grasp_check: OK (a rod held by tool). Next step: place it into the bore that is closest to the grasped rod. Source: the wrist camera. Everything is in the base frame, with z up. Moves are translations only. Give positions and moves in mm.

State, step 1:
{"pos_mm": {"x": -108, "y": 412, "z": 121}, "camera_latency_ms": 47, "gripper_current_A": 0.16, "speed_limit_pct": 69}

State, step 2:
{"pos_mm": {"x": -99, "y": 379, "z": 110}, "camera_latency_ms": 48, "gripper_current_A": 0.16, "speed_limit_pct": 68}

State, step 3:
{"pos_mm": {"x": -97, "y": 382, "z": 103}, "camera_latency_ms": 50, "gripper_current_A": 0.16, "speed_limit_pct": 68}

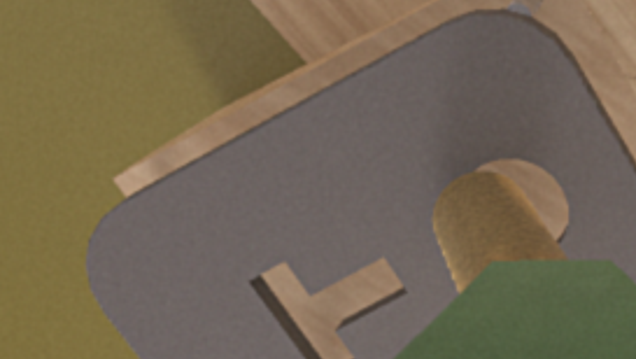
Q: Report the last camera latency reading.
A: 50 ms
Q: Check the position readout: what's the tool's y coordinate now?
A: 382 mm
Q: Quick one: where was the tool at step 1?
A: {"x": -108, "y": 412, "z": 121}
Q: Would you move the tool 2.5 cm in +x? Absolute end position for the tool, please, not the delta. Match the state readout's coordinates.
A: {"x": -72, "y": 382, "z": 103}
